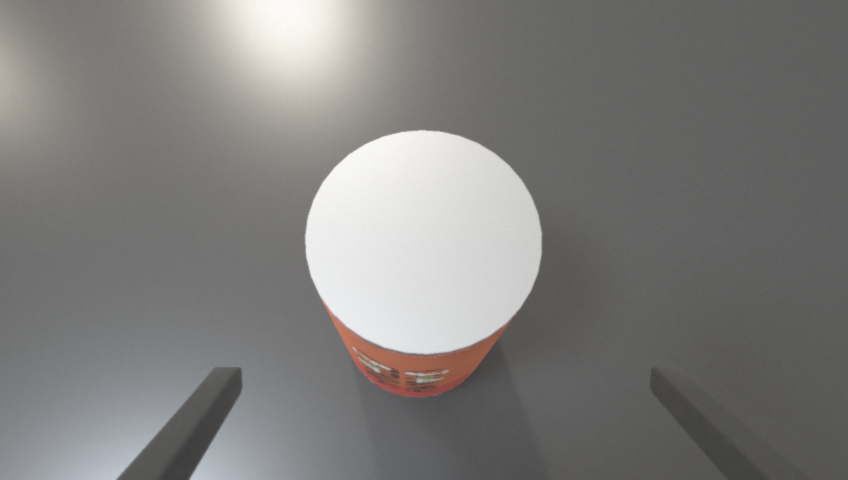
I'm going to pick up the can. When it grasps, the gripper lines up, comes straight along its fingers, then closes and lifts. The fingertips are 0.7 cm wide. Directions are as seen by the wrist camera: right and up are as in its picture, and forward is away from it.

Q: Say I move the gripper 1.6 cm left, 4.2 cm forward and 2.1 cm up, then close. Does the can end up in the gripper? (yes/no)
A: yes

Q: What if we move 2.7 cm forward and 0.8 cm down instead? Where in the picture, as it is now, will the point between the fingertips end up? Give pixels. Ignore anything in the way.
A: [444, 385]

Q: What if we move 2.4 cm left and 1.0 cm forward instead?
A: [355, 369]

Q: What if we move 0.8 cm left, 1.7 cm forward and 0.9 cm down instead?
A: [417, 396]

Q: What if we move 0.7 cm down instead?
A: [447, 408]

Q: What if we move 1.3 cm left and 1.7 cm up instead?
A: [395, 307]

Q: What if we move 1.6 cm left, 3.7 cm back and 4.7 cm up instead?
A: [370, 170]

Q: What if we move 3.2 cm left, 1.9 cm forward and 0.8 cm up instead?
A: [330, 333]
